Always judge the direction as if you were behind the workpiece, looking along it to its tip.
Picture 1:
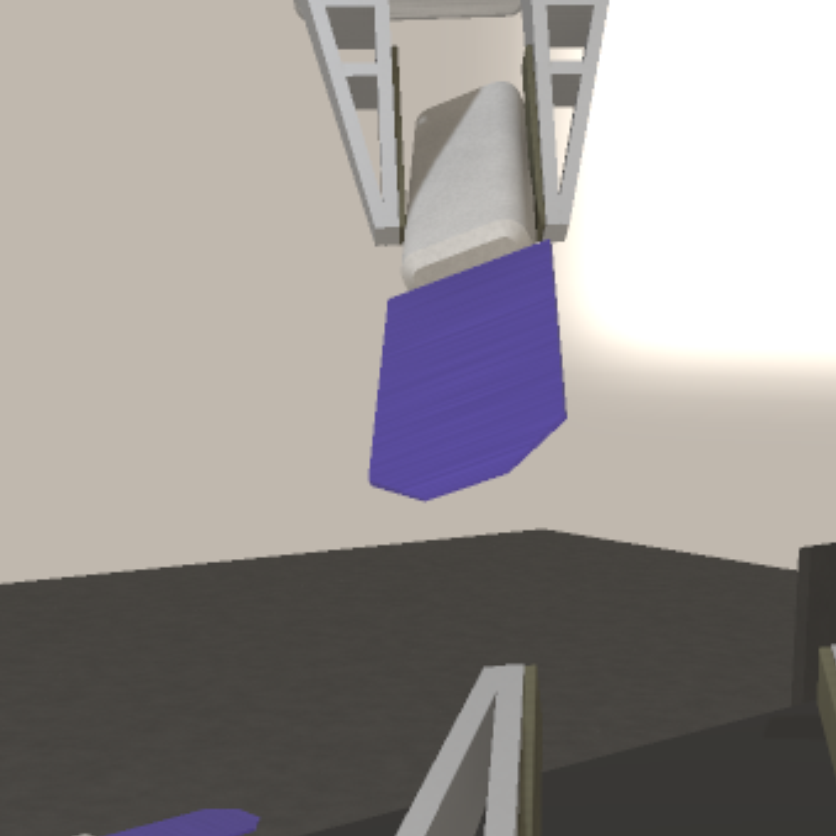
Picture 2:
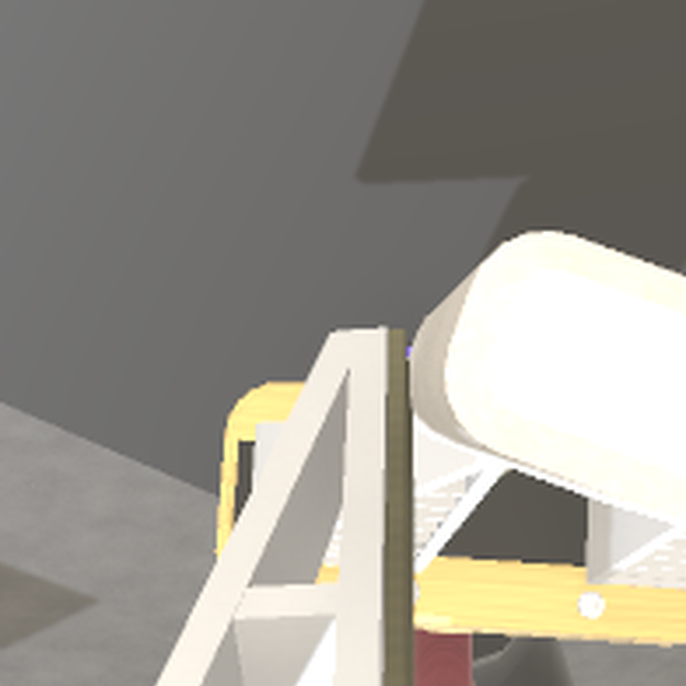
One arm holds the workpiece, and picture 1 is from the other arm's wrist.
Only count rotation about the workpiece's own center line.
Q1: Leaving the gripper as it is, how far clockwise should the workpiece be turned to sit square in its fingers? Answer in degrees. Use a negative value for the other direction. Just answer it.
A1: -24
